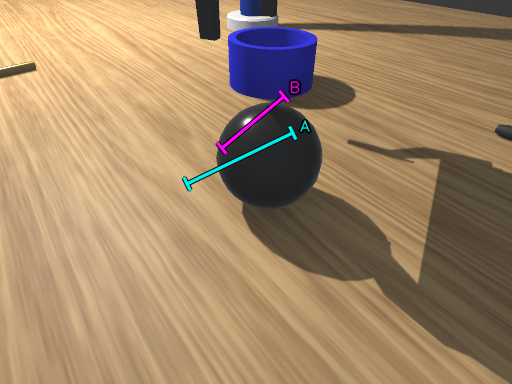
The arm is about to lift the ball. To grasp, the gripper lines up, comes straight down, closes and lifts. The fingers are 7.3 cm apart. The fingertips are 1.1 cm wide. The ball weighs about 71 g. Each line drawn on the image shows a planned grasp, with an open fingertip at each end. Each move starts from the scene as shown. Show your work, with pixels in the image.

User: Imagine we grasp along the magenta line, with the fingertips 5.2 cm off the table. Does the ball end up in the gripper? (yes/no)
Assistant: Open fingertips: (221, 148) and (284, 96)
Way in: clear.
The fingers overlap it by 0.9 cm from their tips.
They meet a corner or a slope.
That's too steep for friction to hold.
Answer: no

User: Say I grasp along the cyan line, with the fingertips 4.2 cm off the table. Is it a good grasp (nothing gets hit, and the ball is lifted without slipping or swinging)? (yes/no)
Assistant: Open fingertips: (187, 183) and (292, 132)
Way in: a finger hits the ball at (289, 107).
Answer: no
